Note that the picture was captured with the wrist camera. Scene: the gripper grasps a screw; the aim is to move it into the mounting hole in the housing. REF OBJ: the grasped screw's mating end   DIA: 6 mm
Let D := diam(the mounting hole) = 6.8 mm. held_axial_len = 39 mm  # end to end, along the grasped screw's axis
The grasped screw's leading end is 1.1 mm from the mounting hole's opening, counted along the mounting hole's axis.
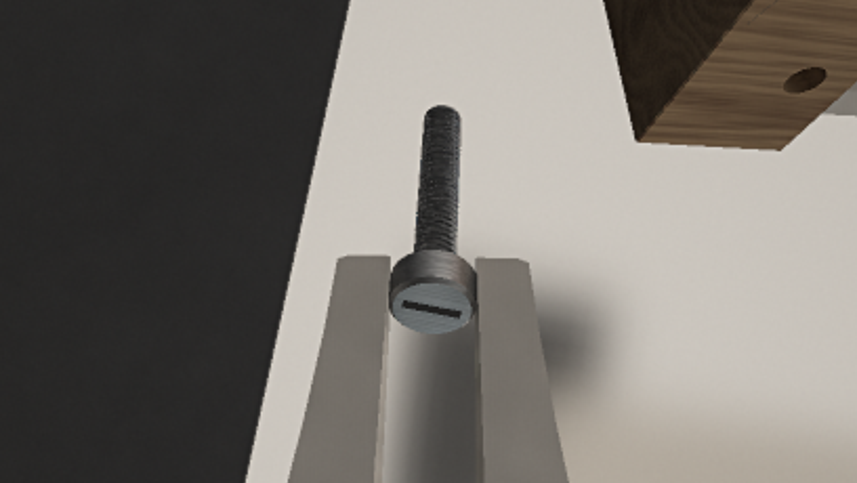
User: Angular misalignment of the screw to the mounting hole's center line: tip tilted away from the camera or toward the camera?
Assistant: Away
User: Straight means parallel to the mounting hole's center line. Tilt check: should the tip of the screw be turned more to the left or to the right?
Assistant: left
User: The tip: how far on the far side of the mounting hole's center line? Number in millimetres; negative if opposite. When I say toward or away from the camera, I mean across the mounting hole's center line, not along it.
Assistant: -19.0
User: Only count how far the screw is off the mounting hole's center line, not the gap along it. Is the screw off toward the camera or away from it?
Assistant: toward
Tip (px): (442, 119)
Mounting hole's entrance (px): (804, 80)
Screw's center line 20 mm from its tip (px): (437, 208)
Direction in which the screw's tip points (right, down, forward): [0.03, -0.78, 0.62]
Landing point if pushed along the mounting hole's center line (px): (441, 113)
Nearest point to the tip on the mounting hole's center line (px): (806, 86)
